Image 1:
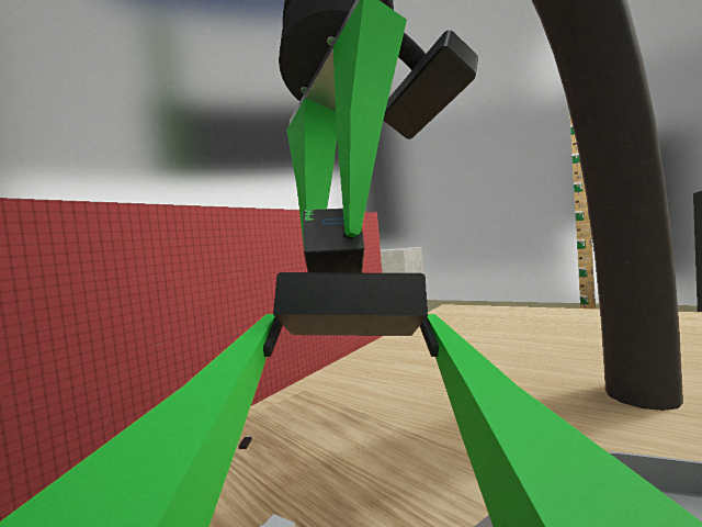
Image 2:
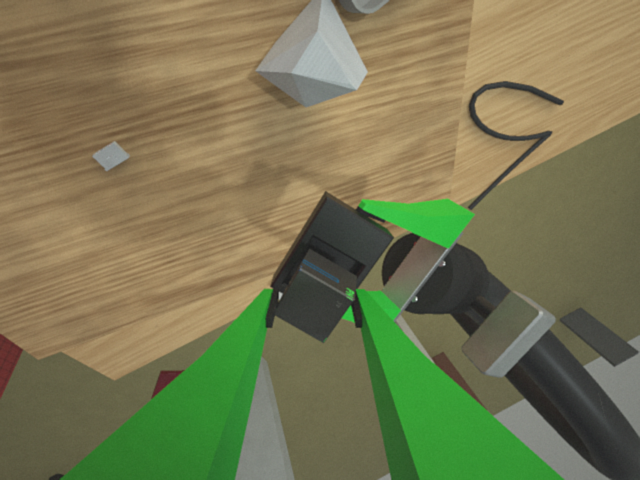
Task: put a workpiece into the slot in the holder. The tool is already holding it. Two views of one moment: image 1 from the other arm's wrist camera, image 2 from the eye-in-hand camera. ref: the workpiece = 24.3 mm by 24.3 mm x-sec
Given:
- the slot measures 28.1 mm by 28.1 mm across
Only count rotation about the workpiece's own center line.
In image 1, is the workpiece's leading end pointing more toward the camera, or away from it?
toward
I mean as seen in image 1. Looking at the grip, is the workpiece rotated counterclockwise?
yes
